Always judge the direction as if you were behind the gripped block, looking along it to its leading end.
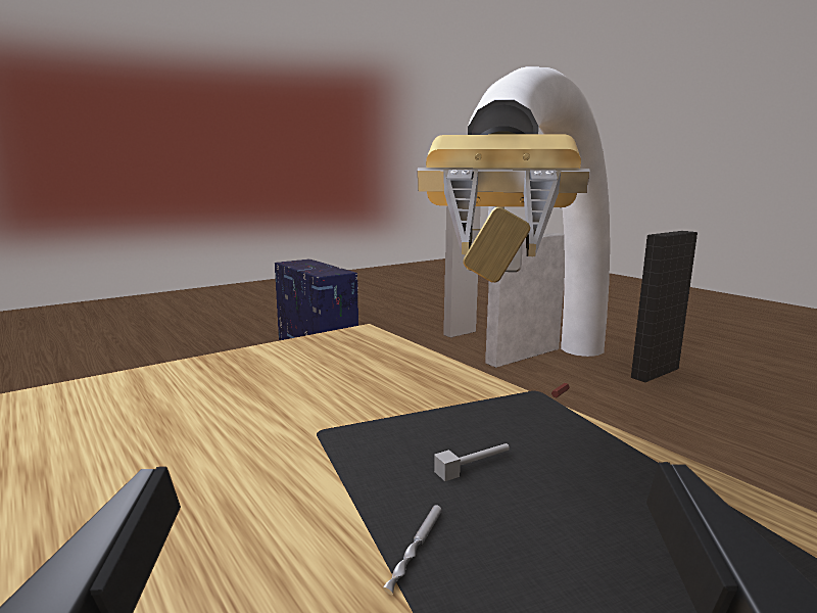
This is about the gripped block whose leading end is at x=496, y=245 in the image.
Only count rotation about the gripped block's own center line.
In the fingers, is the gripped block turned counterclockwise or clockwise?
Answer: counterclockwise
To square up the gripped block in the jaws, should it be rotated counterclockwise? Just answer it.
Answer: no
